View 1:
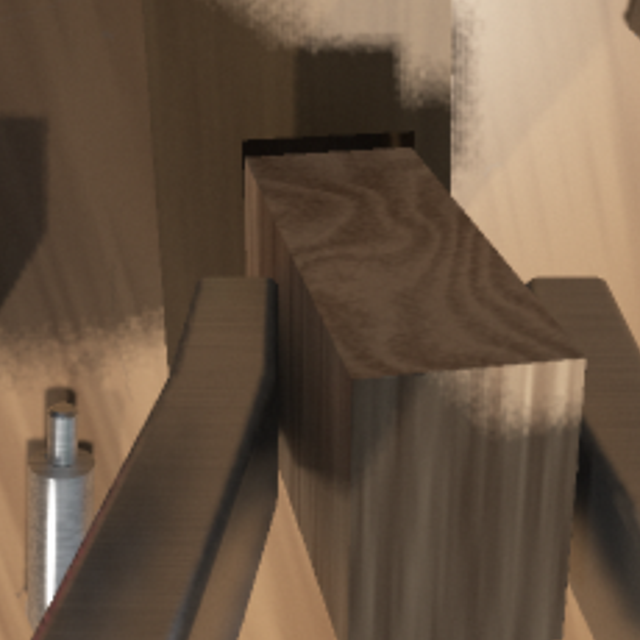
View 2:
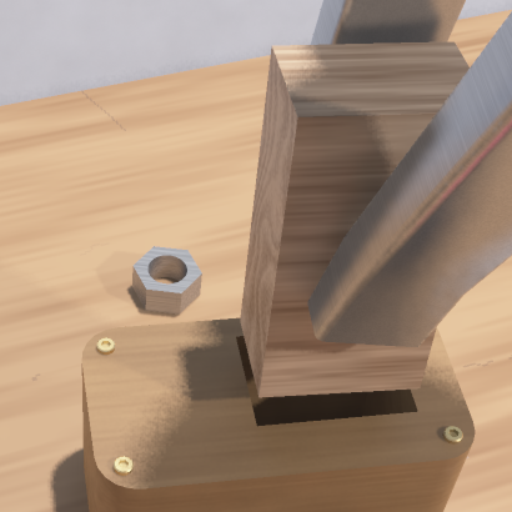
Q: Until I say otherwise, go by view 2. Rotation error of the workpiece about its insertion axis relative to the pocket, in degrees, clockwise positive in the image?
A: +2
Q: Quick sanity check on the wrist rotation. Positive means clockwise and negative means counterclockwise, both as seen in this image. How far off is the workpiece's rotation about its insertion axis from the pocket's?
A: 2°
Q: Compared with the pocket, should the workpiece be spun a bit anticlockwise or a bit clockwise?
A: anticlockwise
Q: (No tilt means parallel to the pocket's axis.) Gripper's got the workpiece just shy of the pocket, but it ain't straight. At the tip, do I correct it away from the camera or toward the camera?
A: Away
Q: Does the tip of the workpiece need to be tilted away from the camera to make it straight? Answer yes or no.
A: yes
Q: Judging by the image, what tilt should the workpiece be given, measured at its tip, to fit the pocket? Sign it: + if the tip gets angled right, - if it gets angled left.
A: -2°
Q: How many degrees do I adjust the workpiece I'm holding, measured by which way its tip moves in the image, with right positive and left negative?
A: -2°
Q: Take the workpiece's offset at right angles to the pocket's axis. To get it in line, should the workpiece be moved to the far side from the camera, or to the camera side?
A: To the far side from the camera, 1.5 mm.
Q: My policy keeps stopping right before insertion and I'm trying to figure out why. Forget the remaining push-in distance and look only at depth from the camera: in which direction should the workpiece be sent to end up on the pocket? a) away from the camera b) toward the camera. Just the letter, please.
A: a
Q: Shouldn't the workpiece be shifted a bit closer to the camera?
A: No
